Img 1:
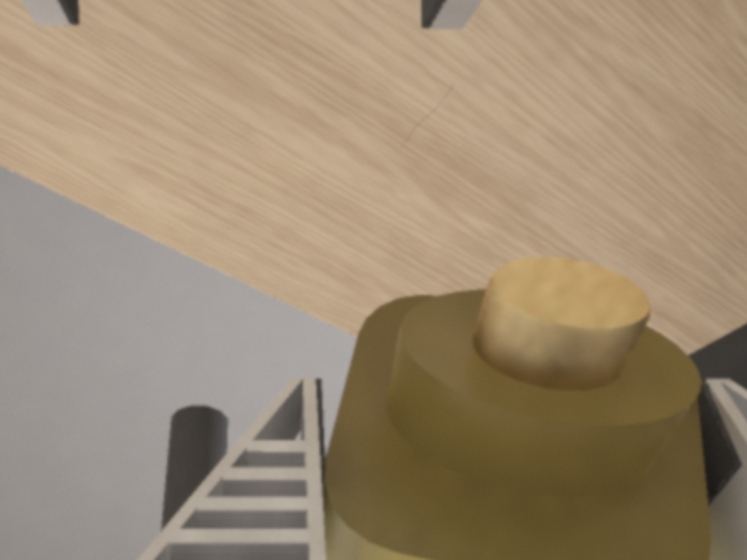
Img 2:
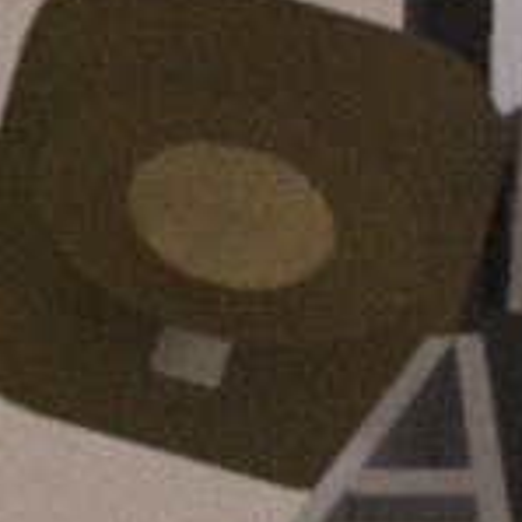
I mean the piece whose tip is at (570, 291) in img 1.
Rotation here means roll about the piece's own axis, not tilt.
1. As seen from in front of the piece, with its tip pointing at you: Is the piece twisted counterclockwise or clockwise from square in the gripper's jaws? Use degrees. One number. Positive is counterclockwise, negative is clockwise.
-14.3

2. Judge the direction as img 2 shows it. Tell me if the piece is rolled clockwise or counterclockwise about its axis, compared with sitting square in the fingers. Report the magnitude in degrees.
Clockwise, 14.3°
